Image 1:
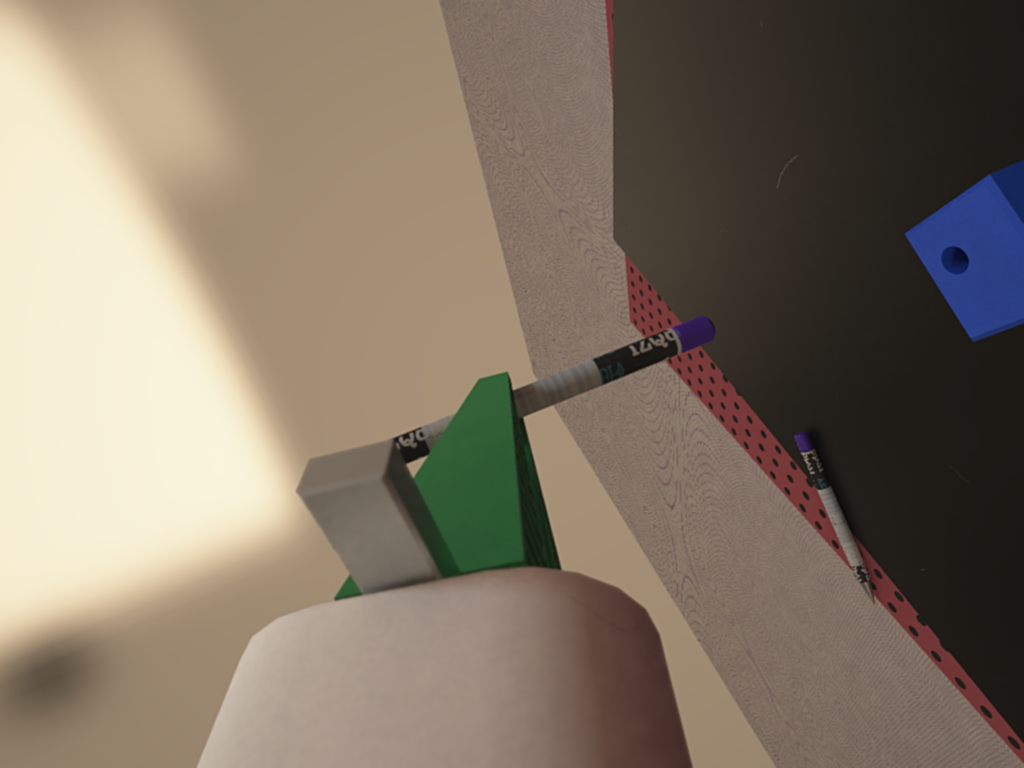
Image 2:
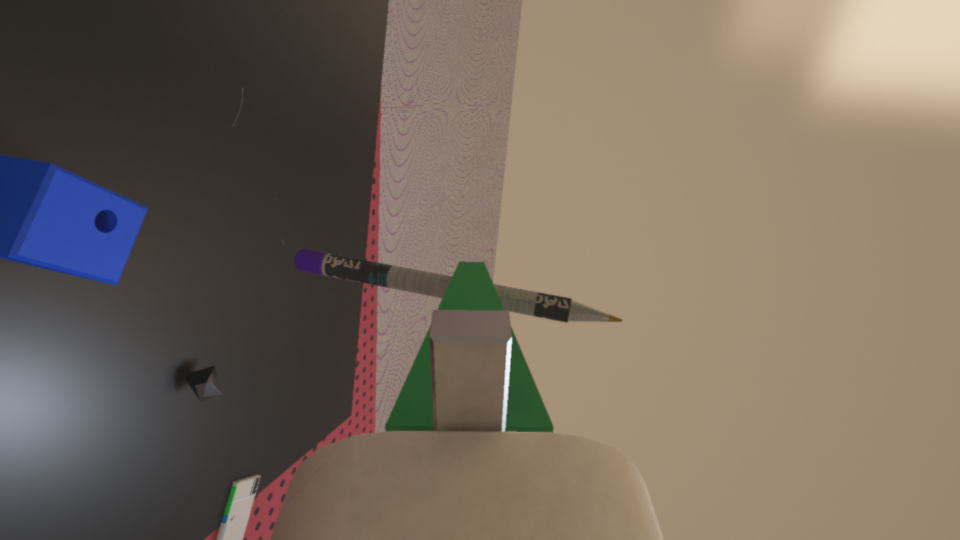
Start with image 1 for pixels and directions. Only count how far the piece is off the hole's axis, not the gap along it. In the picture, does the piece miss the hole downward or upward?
It misses upward in the picture.
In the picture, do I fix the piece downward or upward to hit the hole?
Fix it downward in the picture.
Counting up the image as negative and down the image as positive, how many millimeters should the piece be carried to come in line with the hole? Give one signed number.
+10.1 mm
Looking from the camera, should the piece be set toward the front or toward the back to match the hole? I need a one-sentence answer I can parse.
It should be set toward the front.
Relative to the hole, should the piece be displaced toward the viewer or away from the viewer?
Toward the viewer
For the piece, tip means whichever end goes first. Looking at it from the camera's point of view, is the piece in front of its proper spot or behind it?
behind
